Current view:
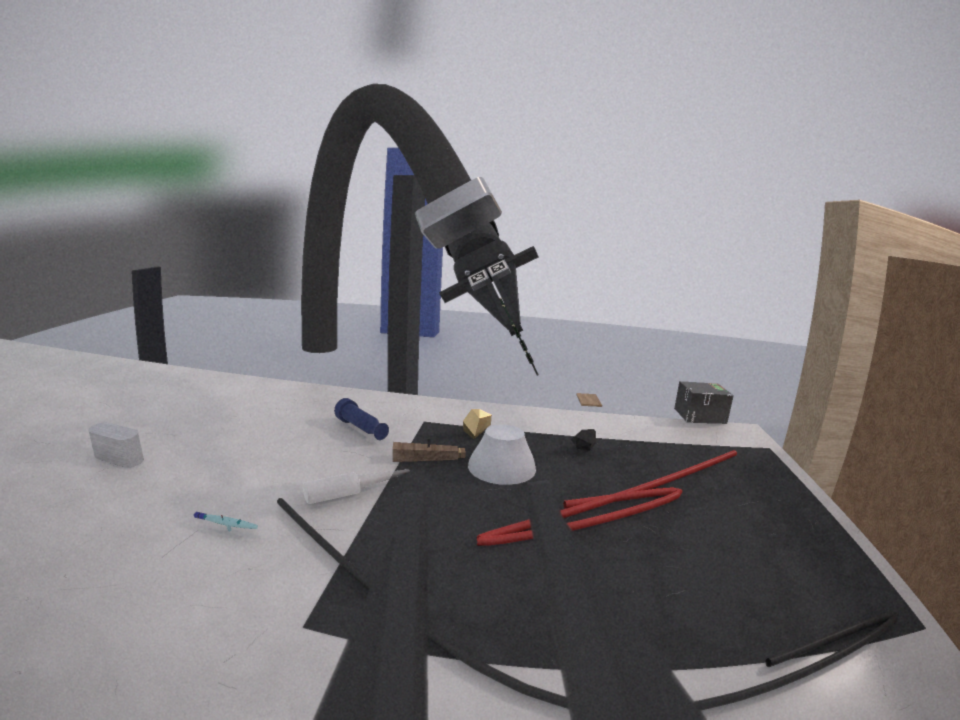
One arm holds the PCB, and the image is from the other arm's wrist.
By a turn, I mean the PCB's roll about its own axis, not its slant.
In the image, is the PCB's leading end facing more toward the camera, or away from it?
toward
